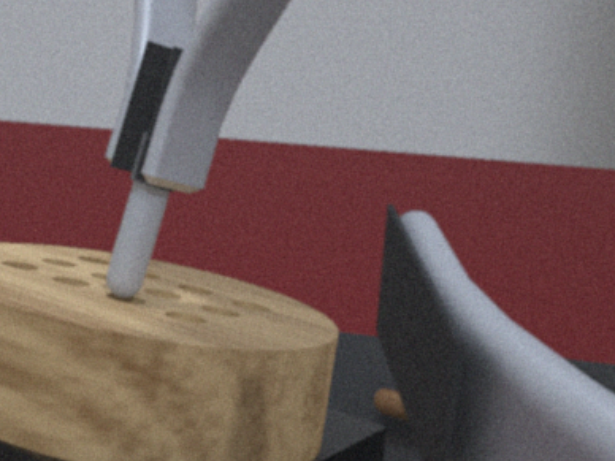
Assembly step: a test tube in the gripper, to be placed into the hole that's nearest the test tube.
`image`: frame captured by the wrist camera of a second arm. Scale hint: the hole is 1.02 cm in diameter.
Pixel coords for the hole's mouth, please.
[125, 298]
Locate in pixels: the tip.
[119, 296]
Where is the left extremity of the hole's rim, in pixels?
[105, 294]
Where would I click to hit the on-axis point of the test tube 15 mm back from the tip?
[136, 238]
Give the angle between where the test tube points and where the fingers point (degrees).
0
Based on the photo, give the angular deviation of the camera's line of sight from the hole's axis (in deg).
79
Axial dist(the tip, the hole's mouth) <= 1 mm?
yes
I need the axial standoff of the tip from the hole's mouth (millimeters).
0.3
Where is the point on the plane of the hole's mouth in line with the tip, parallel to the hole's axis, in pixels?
[119, 297]
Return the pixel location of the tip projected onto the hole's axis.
[126, 297]
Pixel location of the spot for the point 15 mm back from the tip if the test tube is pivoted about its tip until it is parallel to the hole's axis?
[129, 236]
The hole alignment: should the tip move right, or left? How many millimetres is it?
1.7 mm right
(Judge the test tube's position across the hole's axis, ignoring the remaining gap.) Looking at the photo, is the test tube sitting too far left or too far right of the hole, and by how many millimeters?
Too far left, 1.7 mm
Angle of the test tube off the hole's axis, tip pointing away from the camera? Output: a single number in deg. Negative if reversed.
+1
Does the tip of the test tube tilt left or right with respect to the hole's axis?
left
